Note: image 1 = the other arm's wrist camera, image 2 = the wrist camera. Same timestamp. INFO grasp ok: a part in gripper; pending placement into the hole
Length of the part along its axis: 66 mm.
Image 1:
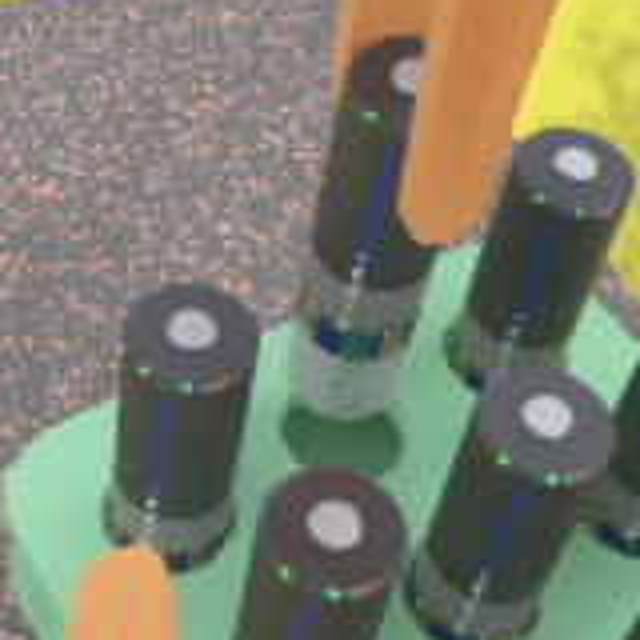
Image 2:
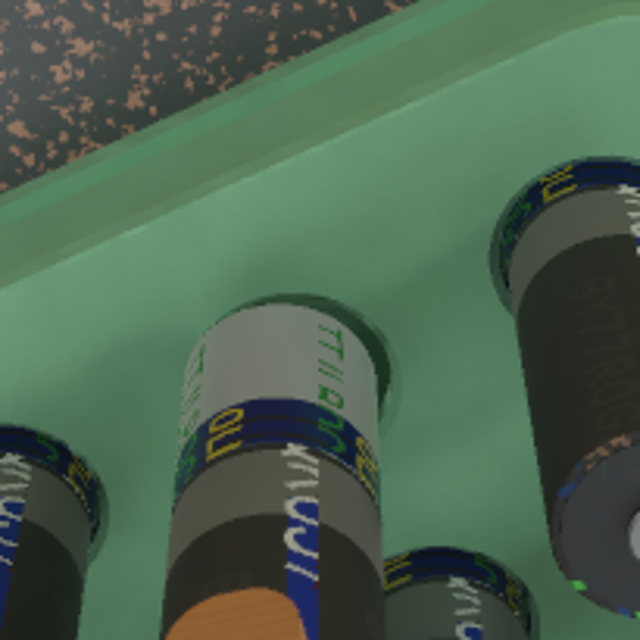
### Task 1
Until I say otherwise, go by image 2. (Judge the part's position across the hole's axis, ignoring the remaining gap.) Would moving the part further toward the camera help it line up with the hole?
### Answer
No
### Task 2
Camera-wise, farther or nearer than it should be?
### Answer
Nearer
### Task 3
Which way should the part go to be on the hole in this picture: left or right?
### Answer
right
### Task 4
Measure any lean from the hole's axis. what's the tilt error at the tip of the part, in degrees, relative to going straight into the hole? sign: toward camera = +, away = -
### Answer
+2°
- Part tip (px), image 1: [340, 372]
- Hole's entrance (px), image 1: [344, 428]
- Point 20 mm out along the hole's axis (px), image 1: [364, 354]
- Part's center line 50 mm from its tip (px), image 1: [395, 161]
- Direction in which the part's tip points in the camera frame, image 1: [-0.05, 0.64, 0.77]
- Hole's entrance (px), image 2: [294, 387]
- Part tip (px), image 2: [280, 384]
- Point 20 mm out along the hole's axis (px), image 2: [293, 503]
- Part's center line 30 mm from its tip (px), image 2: [274, 582]
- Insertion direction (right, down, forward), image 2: [0.02, -0.41, 0.91]
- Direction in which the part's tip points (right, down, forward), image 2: [0.02, -0.44, 0.90]
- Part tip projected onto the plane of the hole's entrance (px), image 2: [281, 341]
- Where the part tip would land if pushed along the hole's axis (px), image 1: [332, 401]
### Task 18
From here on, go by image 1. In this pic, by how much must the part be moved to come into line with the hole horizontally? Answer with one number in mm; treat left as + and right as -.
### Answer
-3.0 mm
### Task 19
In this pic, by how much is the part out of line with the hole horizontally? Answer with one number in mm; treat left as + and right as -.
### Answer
+3.0 mm
